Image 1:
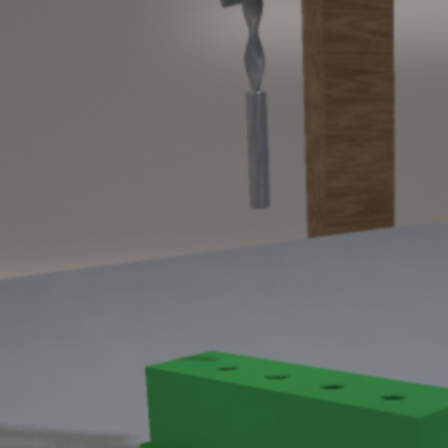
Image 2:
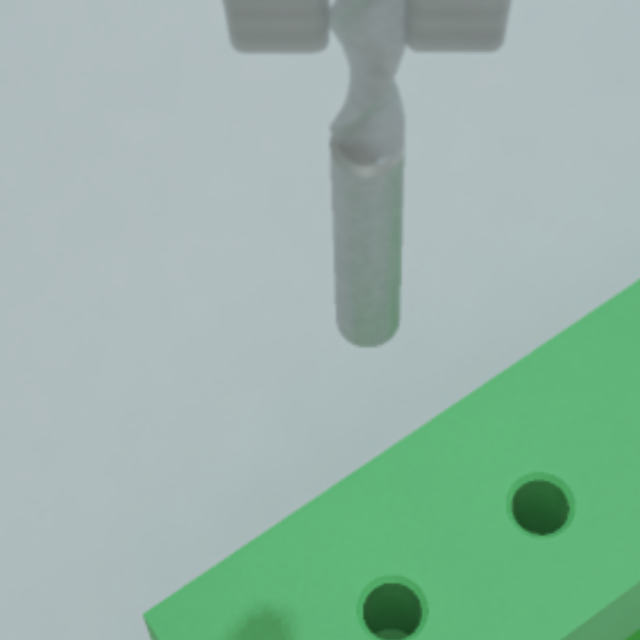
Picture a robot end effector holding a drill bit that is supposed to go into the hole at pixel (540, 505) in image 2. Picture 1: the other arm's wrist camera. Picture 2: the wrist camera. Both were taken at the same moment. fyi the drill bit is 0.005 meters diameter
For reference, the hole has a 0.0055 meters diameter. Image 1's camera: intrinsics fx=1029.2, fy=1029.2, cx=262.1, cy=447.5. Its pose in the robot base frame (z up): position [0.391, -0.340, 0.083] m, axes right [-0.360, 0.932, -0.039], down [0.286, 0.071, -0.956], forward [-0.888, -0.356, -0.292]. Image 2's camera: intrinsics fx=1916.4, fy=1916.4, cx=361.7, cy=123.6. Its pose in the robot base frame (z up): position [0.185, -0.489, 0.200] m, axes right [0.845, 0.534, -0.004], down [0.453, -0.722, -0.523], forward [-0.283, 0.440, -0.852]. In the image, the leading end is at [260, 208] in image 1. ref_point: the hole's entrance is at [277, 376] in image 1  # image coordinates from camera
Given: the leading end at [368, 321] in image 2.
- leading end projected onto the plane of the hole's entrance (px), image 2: [368, 499]
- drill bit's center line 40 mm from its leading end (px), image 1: [253, 33]
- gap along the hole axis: 38.7 mm
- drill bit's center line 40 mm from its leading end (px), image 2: [366, 28]
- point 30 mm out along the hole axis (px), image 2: [568, 374]
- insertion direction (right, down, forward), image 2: [0.00, 0.52, 0.85]
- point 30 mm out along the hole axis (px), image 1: [272, 250]

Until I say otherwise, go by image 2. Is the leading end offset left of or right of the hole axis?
left

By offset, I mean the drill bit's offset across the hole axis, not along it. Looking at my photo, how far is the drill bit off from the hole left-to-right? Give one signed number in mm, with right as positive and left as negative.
-16.2 mm
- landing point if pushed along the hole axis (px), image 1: [266, 362]
